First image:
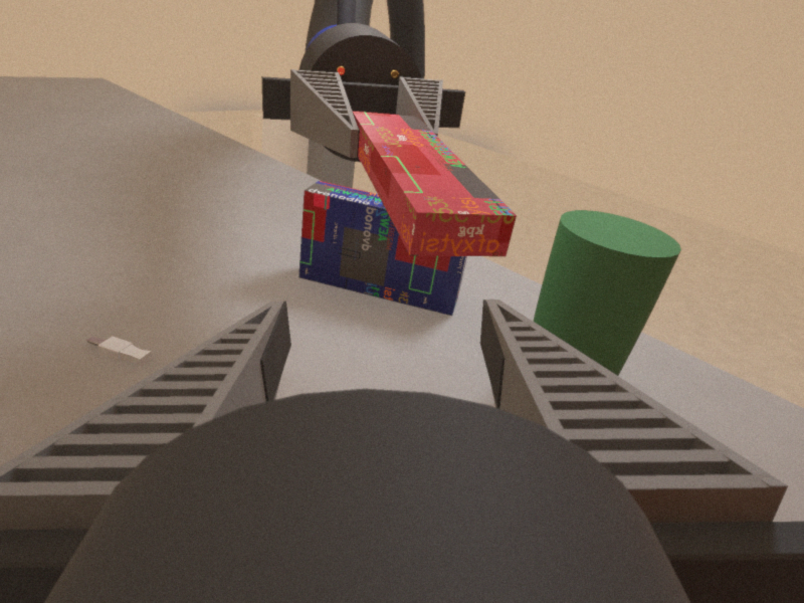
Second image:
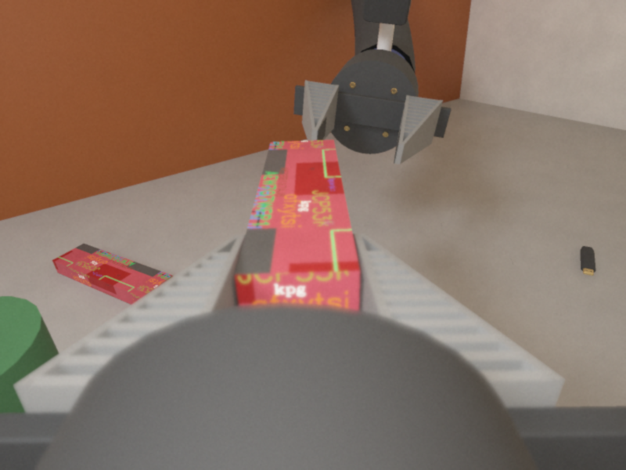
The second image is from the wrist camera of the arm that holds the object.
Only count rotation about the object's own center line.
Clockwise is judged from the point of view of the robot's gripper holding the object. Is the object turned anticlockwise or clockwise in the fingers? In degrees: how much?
anticlockwise, 2°
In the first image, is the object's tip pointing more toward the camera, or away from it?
toward
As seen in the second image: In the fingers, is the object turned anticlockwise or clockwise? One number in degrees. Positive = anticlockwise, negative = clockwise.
2
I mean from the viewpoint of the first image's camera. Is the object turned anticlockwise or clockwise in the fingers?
clockwise
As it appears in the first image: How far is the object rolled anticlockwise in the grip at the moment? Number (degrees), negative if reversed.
-2
